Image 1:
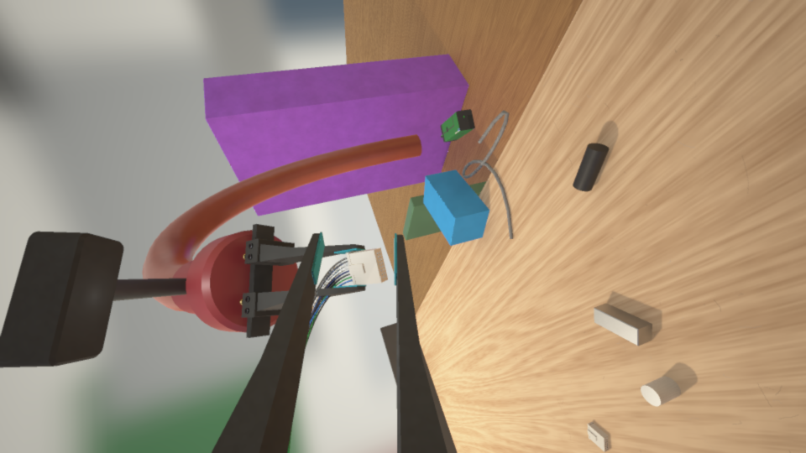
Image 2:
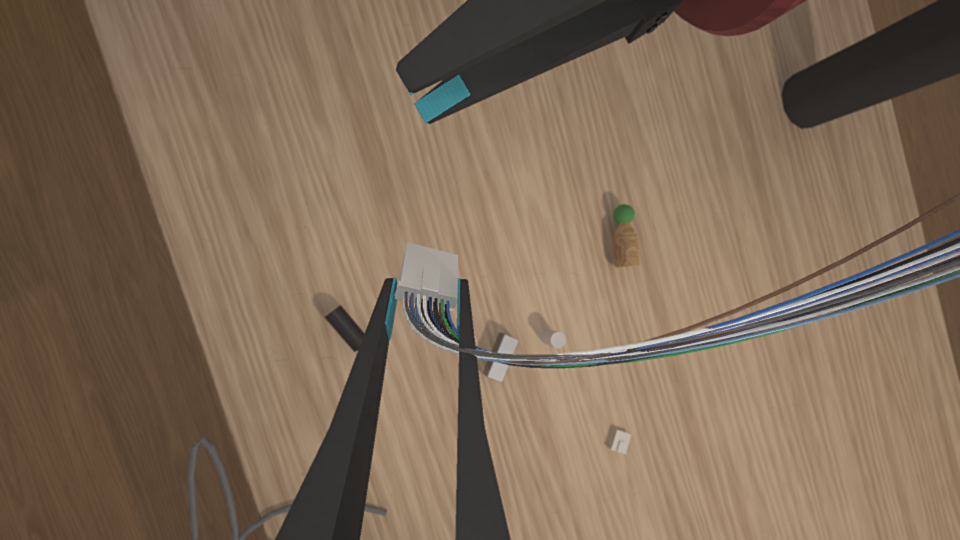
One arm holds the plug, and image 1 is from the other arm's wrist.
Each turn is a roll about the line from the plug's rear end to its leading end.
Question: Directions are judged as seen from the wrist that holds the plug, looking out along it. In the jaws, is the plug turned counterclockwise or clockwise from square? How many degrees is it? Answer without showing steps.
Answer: clockwise, 18 deg

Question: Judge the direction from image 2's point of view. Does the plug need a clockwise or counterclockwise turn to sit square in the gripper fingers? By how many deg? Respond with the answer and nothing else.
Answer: counterclockwise, 18 deg
